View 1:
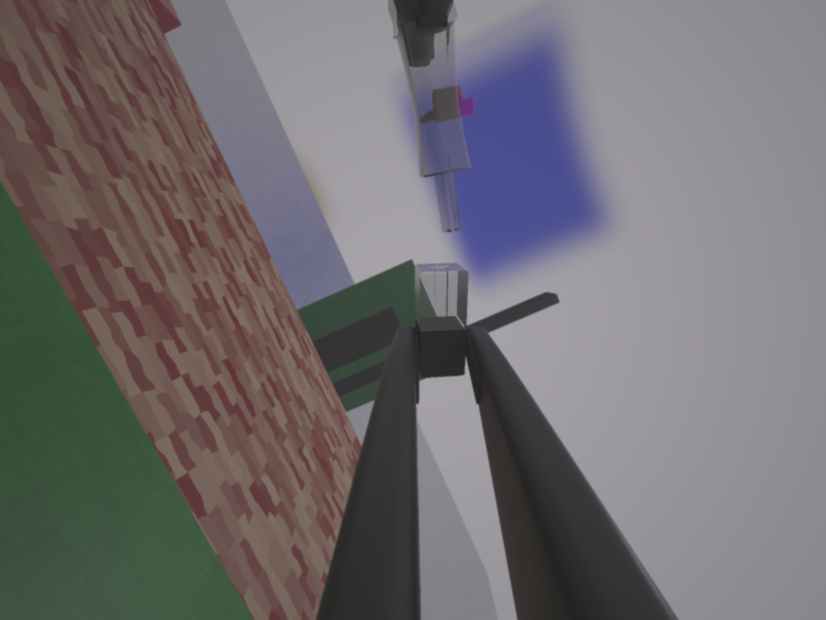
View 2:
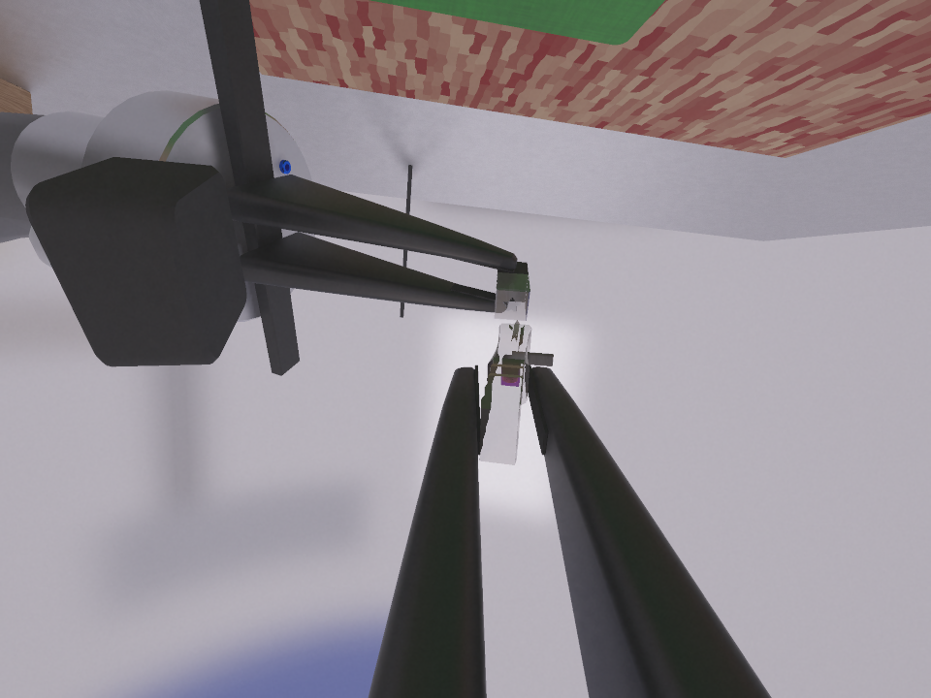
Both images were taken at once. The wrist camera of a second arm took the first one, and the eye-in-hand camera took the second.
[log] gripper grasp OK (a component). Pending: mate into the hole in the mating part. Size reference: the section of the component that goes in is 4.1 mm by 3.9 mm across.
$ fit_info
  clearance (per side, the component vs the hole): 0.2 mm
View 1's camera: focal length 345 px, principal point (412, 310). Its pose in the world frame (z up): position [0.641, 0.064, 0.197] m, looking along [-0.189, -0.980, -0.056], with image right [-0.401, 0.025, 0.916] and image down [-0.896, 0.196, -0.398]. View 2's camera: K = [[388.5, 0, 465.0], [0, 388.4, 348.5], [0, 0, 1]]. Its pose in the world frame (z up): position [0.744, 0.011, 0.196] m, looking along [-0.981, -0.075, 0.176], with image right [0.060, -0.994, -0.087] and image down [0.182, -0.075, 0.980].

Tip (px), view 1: (452, 230)
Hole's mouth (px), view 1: (440, 267)
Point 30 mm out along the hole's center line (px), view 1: (442, 107)
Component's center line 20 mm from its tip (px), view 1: (437, 125)
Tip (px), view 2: (516, 326)
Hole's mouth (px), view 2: (511, 305)
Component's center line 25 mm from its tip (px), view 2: (510, 362)
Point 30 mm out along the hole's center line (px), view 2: (512, 364)
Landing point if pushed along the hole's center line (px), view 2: (516, 314)
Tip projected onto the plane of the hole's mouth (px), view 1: (451, 265)

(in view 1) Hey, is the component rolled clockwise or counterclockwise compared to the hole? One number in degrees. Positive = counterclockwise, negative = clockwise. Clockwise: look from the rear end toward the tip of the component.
2.7

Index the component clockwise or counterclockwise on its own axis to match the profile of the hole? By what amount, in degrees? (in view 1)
2.7° clockwise

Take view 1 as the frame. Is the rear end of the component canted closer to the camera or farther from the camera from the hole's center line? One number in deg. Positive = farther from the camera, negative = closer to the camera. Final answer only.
-7.0

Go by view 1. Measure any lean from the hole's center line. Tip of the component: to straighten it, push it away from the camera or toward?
Toward

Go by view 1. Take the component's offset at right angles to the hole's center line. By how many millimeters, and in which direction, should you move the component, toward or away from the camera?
2.2 mm toward the camera

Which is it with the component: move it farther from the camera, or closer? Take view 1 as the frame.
Move it closer to the camera, 2.2 mm.

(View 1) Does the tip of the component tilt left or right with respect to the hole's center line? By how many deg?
9.1° right

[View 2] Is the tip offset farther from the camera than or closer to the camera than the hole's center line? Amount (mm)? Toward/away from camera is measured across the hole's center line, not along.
2.9 mm farther

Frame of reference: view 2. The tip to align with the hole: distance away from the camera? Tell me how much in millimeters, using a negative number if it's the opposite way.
-2.9
